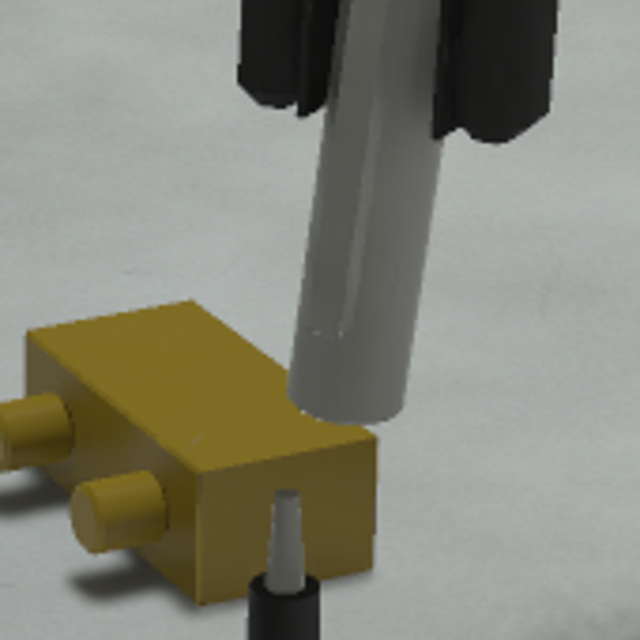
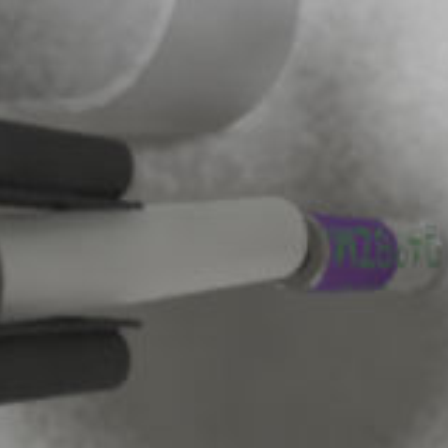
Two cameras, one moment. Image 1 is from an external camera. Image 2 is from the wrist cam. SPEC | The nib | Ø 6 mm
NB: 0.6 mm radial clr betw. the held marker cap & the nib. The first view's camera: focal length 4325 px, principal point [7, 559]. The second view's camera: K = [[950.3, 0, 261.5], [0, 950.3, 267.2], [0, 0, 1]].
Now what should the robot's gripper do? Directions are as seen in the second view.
Swing the held marker cap's tail end 6° toward the top of the picture, pivoting on its leading end. Move the held marker cap 2 mm toward the bottom of the picture and 14 mm to the far side. Then guide it straight on.
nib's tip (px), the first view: [287, 493]
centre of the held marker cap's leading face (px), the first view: [344, 400]
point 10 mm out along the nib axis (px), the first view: [290, 370]
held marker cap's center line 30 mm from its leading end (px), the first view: [396, 41]
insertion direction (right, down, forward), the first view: [0.00, 0.90, 0.43]
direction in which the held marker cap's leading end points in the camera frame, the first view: [-0.09, 0.87, 0.48]
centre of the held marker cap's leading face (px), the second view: [276, 237]
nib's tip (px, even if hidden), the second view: [199, 248]
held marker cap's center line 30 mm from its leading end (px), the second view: [66, 262]
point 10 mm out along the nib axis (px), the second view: [139, 246]
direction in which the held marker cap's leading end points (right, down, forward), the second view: [0.64, -0.10, 0.77]
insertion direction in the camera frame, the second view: [0.64, 0.01, 0.77]
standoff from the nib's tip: 2 mm
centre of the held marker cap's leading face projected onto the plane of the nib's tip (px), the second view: [287, 237]
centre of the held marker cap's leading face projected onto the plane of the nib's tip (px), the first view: [343, 423]
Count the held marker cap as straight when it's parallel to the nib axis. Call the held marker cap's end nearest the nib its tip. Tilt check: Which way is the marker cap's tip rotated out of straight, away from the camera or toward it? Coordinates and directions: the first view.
The tip is rotated 3° away from the camera.
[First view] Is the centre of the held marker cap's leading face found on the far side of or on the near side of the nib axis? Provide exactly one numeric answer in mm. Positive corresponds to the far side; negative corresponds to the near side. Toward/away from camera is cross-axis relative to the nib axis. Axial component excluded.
+13
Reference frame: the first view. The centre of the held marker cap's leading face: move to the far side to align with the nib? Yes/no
no
